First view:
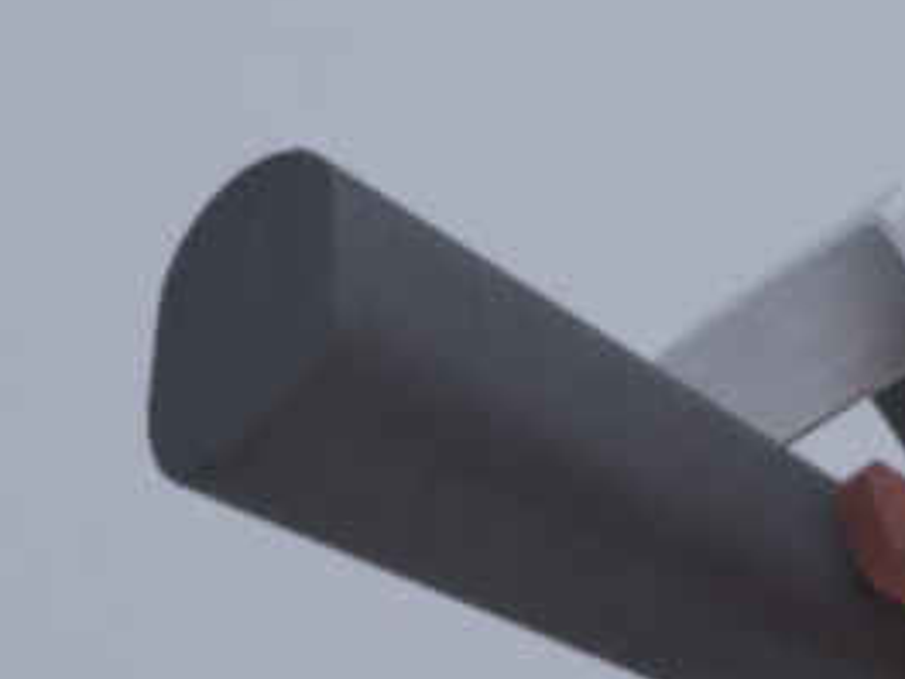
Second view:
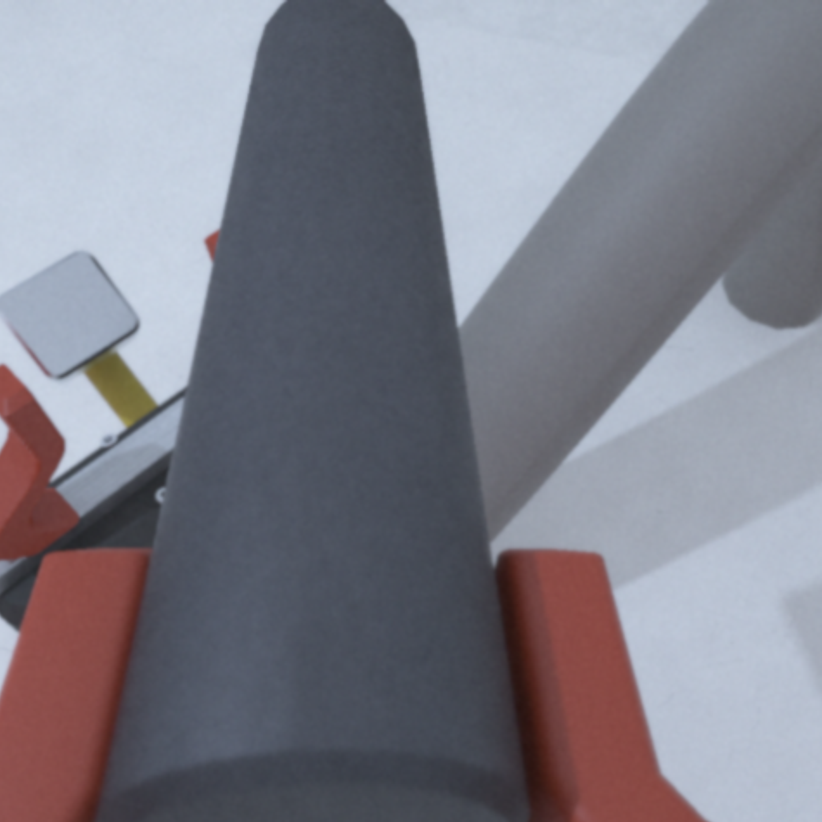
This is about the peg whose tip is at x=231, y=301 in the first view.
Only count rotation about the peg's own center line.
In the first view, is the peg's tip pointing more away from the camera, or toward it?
toward
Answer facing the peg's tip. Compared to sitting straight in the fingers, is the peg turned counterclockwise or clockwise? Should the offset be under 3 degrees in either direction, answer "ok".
clockwise
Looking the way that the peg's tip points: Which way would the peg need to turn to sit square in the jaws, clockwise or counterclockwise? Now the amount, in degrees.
clockwise, 6 degrees
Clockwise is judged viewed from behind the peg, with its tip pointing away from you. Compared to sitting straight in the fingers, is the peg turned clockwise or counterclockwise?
counterclockwise
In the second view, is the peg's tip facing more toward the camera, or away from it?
away
